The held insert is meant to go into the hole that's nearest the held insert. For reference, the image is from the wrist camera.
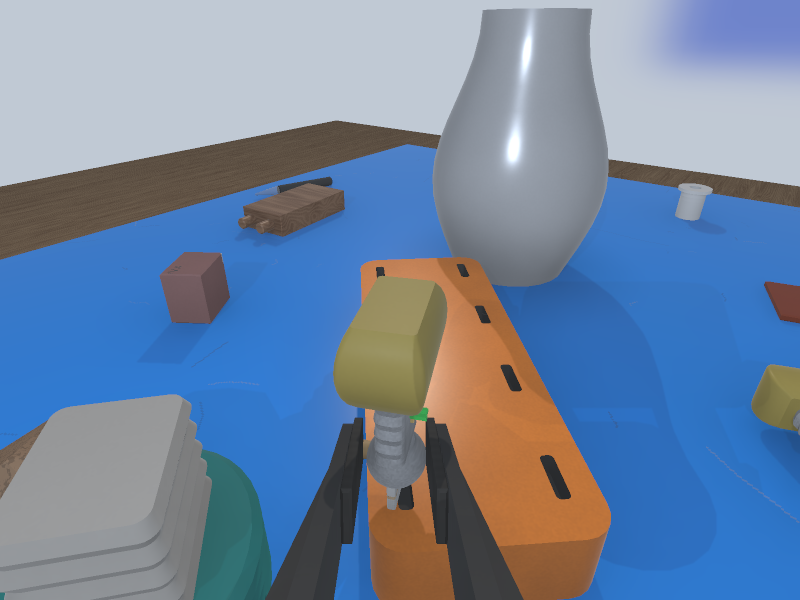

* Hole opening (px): [404, 485]
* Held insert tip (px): [396, 489]
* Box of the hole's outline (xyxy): [394, 464, 414, 509]
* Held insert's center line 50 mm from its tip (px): [395, 302]
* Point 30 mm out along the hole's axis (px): [404, 385]
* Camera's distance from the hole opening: 12.3 cm
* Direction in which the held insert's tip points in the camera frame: [0.01, 0.88, 0.48]
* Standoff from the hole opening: 0 mm
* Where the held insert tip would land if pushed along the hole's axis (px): [396, 490]
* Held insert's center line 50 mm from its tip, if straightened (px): [395, 302]

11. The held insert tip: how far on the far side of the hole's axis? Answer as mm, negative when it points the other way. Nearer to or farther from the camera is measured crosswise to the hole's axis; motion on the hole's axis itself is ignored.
-1

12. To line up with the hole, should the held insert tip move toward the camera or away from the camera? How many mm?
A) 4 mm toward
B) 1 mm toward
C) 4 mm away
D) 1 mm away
D

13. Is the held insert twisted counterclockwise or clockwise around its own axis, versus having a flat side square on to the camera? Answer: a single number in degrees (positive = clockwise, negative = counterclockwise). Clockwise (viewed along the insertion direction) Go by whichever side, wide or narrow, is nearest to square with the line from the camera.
13

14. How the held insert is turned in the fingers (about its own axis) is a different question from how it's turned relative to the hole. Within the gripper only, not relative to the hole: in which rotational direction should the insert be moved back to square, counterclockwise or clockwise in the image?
Counterclockwise

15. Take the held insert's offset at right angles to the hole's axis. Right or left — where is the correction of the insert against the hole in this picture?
Right

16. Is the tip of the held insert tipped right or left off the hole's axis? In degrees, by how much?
0 deg

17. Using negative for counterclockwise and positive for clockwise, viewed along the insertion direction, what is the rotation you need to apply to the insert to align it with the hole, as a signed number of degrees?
-17°
